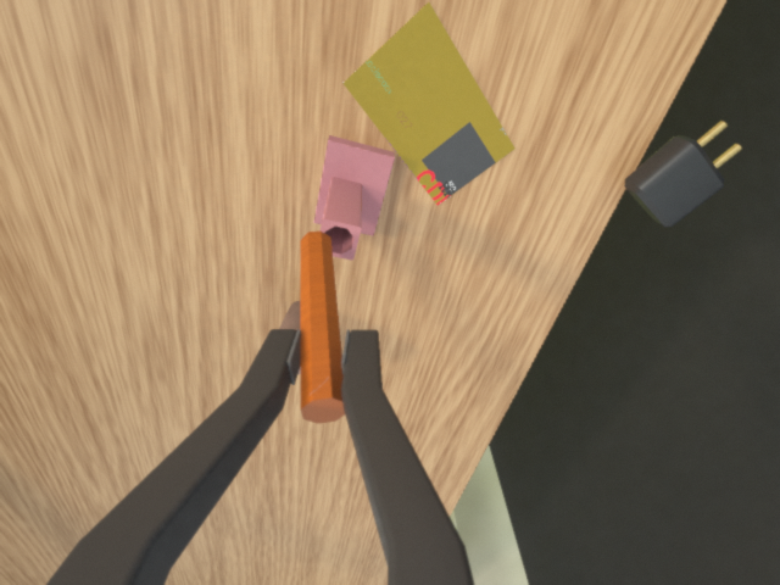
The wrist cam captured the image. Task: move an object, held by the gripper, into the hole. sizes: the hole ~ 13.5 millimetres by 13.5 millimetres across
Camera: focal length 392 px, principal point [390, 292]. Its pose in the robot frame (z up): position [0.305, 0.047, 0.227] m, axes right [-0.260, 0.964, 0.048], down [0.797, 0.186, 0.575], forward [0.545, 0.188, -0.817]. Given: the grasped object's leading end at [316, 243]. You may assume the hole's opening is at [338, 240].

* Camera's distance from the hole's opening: 18.1 cm
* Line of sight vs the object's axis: 36 degrees
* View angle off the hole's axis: 28 degrees
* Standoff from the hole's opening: 9 mm
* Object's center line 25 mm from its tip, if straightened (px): [309, 275]
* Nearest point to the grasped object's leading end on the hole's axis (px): [337, 249]
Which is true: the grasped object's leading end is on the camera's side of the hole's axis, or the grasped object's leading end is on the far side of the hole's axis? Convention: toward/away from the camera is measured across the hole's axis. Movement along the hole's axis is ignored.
Camera's side
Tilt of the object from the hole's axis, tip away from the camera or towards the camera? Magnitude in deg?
7 degrees towards
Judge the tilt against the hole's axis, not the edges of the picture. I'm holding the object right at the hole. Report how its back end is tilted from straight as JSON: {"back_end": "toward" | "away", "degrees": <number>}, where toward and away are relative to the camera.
{"back_end": "away", "degrees": 7}
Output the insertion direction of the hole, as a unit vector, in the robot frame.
[0.00, 0.00, -1.00]
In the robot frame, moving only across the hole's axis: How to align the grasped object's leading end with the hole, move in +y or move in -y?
+y
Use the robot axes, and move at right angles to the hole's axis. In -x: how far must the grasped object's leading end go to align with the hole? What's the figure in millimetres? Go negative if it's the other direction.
-1
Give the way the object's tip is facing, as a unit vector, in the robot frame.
[-0.11, -0.15, -0.98]
